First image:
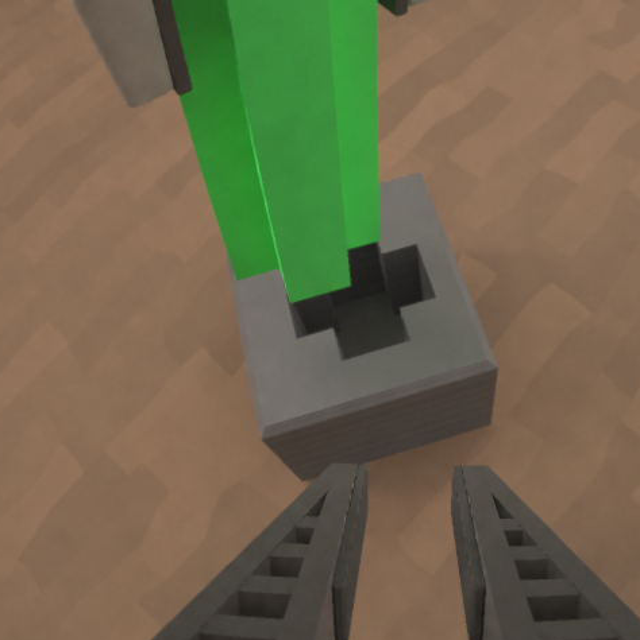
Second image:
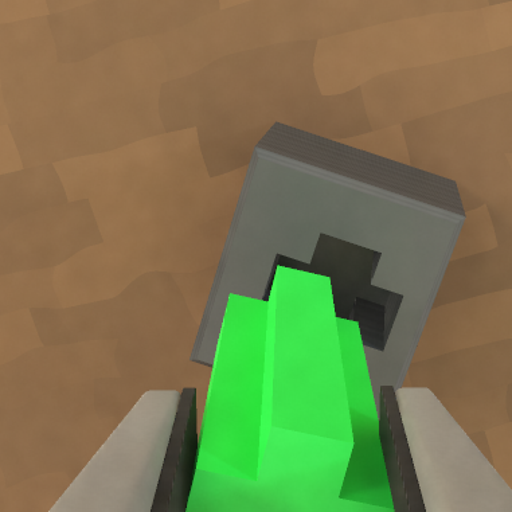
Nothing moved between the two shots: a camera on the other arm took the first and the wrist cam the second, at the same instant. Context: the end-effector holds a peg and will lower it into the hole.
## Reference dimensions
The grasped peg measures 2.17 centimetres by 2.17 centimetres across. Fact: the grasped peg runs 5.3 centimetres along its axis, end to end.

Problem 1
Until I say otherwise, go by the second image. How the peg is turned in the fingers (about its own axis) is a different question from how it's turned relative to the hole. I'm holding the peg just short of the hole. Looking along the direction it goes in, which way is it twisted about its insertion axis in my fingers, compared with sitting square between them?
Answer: Clockwise

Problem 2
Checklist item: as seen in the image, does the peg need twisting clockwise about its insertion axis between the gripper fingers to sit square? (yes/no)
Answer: No

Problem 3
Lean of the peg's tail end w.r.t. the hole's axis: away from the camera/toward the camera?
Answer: Toward

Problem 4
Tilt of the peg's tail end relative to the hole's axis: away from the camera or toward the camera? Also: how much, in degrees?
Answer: 2 degrees toward

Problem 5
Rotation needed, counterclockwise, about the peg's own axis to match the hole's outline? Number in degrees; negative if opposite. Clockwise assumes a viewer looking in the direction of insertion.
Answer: -4
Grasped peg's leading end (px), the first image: x=301, y=238
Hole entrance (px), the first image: x=357, y=289
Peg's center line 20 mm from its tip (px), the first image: x=284, y=137
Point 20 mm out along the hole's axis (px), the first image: x=338, y=220
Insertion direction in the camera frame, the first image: [0.04, 0.41, 0.91]
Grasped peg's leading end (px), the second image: x=287, y=332
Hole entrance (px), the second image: x=330, y=302
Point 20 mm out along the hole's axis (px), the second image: x=321, y=346
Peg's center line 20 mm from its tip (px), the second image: x=287, y=385
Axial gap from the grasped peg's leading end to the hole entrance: 19 mm
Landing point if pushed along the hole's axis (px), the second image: x=300, y=293
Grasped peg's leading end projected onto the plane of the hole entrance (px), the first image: x=325, y=299

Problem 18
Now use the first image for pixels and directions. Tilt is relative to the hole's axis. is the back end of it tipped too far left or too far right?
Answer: right

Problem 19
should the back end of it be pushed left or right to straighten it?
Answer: left
